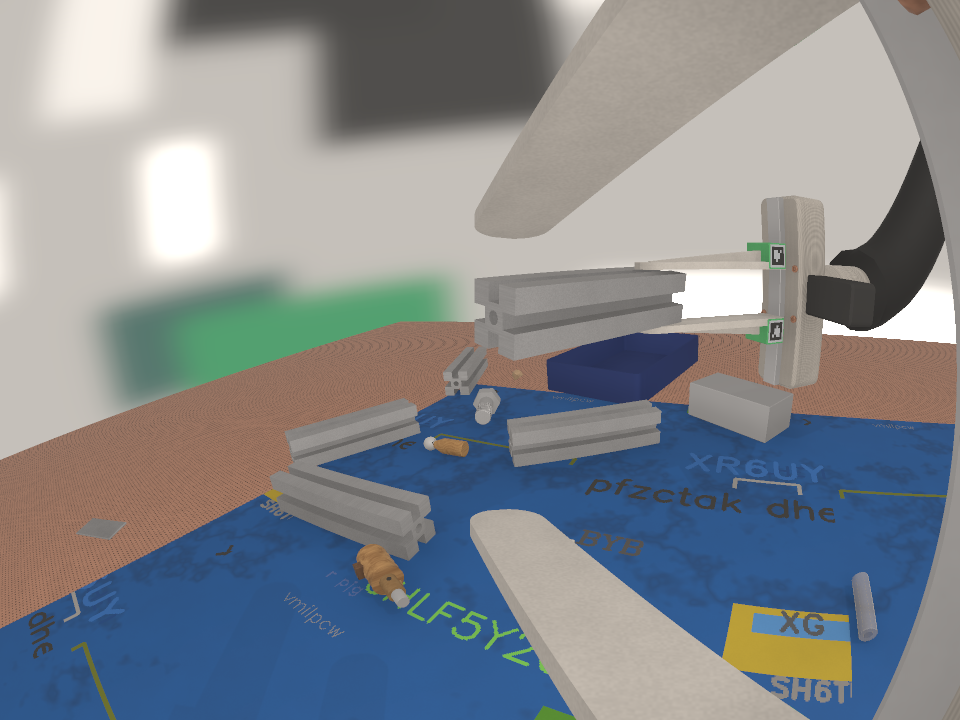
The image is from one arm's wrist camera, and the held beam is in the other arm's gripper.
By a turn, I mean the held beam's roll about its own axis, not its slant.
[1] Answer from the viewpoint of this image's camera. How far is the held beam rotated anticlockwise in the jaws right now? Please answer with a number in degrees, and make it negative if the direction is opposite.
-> -7
